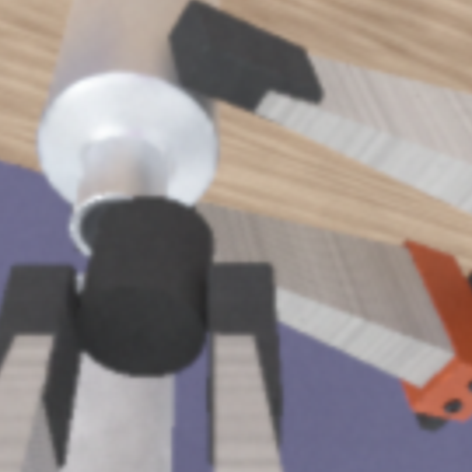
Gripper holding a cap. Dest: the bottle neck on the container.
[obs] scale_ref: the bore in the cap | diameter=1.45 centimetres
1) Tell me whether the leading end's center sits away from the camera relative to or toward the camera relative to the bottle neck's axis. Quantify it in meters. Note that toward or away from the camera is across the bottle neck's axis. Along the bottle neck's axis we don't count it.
0.0003 m away
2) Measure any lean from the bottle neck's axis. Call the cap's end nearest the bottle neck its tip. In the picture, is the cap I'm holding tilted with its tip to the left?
No
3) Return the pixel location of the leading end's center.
(155, 240)
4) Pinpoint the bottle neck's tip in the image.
(117, 232)
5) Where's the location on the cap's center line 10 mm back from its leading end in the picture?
(147, 289)
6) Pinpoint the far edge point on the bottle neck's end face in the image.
(114, 266)
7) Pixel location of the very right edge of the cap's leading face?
(214, 249)
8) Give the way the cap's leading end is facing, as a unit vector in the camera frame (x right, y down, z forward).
[0.04, -0.66, 0.75]
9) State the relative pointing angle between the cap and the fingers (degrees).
3
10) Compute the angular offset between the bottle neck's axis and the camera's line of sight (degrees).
41
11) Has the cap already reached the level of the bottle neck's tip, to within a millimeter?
yes
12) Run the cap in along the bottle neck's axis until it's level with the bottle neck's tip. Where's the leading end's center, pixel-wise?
(155, 238)
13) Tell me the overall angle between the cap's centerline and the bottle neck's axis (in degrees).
3
